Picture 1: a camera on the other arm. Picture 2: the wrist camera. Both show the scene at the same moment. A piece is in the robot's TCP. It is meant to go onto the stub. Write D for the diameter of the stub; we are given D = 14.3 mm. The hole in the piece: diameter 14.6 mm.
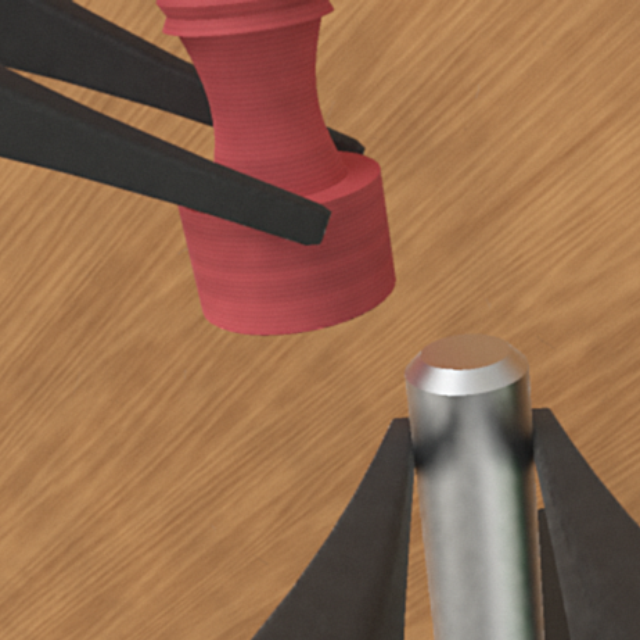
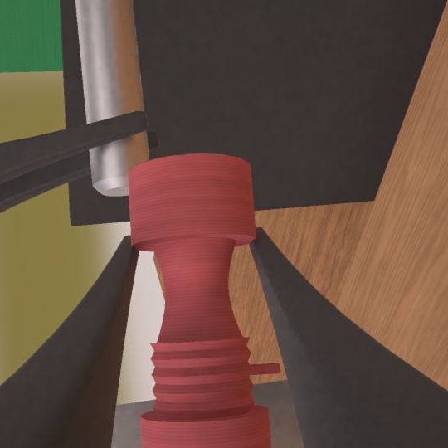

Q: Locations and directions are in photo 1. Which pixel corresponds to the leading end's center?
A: (300, 294)
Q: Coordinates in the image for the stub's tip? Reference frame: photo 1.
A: (465, 351)
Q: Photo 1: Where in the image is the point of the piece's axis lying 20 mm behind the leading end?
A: (271, 140)
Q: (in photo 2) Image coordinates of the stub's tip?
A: (123, 191)
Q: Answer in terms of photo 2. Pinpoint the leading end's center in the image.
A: (189, 170)
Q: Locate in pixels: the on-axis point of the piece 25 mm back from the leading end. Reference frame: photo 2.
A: (196, 293)
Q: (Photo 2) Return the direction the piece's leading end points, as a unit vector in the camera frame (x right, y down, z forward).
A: [-0.06, -0.98, 0.17]
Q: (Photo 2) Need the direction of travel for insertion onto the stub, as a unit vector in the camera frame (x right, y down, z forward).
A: [-0.11, -0.98, 0.15]
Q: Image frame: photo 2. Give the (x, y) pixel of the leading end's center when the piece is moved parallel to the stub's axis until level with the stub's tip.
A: (188, 160)
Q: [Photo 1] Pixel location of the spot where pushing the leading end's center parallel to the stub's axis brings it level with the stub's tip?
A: (302, 309)
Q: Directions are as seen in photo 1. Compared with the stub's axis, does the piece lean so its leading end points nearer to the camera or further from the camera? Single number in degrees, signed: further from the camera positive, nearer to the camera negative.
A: 3
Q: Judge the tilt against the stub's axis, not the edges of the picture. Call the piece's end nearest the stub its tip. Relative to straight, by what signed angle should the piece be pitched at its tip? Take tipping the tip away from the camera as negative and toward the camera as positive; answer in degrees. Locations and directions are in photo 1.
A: +3°
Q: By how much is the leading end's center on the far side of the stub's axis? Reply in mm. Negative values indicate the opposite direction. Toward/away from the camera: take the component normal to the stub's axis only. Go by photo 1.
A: 19.9
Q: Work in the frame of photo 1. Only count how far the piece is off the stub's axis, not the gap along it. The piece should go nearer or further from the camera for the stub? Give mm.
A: Nearer, 19.9 mm.
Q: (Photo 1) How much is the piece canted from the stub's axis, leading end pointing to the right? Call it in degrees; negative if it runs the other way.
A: 1
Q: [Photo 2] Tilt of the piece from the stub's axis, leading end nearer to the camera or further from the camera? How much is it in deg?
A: 1 degree further
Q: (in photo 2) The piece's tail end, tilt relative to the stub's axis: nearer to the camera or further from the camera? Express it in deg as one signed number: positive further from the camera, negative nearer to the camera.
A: -1
